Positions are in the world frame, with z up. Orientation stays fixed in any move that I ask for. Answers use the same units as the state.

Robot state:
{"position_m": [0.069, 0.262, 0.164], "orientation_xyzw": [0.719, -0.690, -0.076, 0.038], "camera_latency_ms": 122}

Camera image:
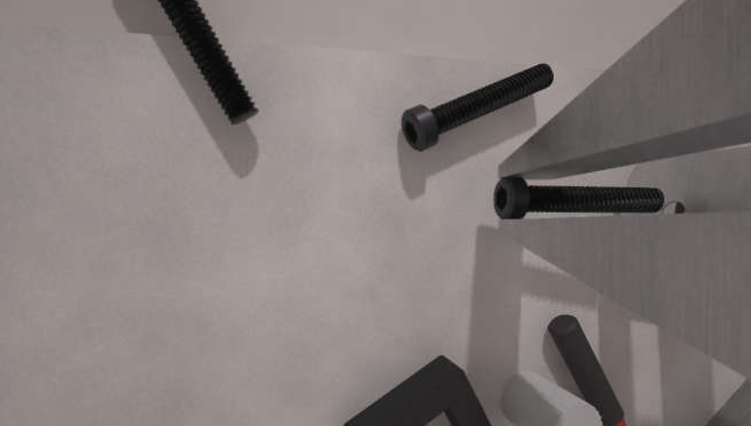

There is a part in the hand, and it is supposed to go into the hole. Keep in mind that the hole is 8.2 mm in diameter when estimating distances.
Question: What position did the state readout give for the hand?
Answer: [0.069, 0.262, 0.164]
